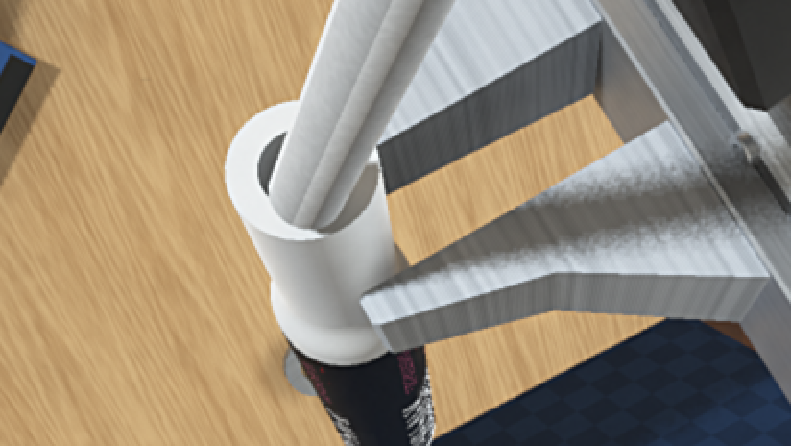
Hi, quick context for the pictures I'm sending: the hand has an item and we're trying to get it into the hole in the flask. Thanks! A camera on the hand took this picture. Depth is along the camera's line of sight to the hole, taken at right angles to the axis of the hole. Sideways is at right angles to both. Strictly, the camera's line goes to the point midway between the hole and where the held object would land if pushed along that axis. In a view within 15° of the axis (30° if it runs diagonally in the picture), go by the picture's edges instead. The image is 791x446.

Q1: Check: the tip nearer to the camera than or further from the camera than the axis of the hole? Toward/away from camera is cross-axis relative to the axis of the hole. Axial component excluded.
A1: Nearer

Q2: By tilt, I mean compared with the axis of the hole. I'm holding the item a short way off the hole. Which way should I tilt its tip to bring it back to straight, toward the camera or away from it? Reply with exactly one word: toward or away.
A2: toward

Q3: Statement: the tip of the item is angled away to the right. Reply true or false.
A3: false

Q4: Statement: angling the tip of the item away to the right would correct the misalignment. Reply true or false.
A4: true

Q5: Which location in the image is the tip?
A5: [306, 194]

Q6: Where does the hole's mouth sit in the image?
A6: [302, 168]

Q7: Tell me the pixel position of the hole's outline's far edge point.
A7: [289, 130]

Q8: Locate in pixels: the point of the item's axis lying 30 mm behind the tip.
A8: [367, 57]

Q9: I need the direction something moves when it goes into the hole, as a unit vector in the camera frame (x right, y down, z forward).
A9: [-0.08, 0.26, 0.96]

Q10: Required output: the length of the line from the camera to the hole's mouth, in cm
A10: 12.3 cm

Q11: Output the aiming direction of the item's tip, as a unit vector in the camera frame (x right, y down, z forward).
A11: [-0.37, 0.22, 0.90]

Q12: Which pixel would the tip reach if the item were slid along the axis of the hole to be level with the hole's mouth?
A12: [310, 205]

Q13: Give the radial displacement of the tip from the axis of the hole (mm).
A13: 4.3 mm
